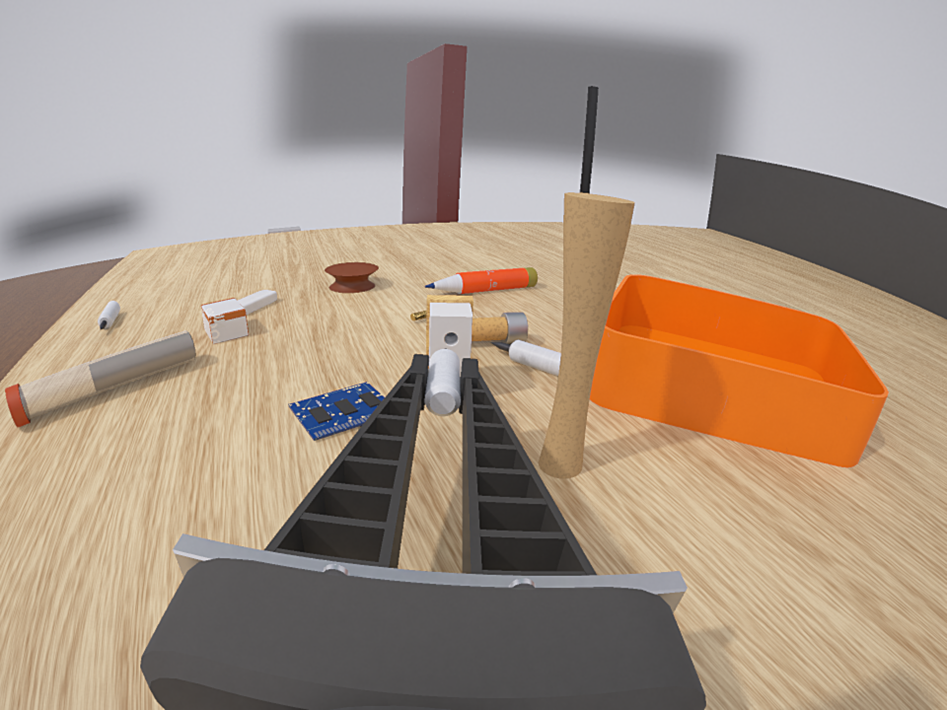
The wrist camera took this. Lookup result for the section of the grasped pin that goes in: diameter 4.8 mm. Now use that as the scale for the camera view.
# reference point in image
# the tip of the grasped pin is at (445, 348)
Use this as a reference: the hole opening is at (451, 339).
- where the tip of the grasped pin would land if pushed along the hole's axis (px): (445, 342)
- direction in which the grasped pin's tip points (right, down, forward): [-0.03, -0.36, 0.93]
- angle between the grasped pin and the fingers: 0.8 degrees
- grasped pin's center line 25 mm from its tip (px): (444, 369)
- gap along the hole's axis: 7.1 mm

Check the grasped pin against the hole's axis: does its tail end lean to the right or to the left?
left
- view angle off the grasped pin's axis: 20.6 degrees

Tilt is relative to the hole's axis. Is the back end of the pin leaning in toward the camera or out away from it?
toward

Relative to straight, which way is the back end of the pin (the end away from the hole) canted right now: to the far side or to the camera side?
Camera side
